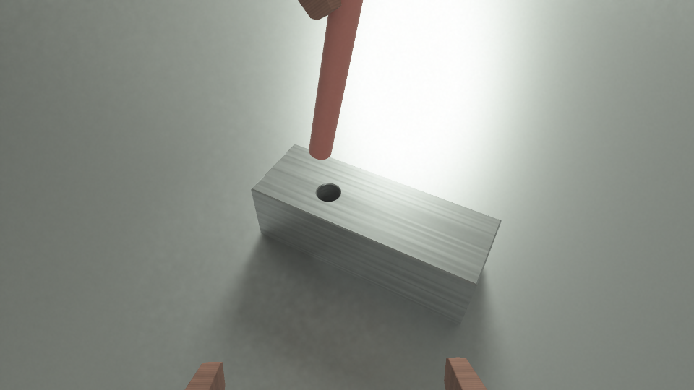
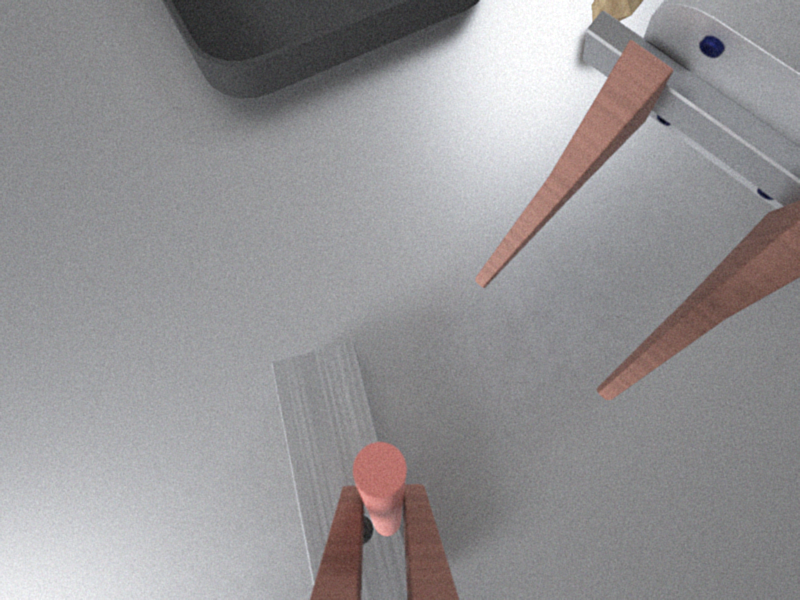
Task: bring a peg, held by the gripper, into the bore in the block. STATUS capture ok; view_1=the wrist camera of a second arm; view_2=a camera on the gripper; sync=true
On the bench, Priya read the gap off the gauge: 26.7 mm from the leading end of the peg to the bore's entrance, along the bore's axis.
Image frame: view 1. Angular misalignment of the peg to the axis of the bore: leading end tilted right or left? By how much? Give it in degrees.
Left, 8.8°

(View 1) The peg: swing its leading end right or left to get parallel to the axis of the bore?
Right

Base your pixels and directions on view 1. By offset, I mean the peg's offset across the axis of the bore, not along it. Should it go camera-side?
No.

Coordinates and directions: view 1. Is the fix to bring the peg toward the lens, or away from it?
Away from the lens, 9.2 mm.

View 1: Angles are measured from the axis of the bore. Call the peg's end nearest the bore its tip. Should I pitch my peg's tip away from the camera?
No.

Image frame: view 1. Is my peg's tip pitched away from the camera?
Yes.

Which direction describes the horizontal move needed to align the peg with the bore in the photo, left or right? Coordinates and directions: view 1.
Right

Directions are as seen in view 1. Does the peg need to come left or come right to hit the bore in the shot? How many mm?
Right, 1.9 mm
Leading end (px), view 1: (320, 151)
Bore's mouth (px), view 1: (328, 192)
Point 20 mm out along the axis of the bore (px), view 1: (326, 147)
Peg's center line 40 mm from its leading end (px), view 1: (342, 21)
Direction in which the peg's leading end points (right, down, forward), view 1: [-0.17, 0.58, 0.80]
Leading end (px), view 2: (387, 521)
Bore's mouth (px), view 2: (359, 529)
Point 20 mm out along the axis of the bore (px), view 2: (356, 541)
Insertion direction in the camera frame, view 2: [-0.03, 0.31, 0.95]
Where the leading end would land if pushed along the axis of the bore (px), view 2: (386, 509)
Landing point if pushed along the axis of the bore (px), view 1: (323, 213)

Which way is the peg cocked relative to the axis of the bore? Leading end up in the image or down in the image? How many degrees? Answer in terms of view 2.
Down, 11.5°

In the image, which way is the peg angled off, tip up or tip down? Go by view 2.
Tip down
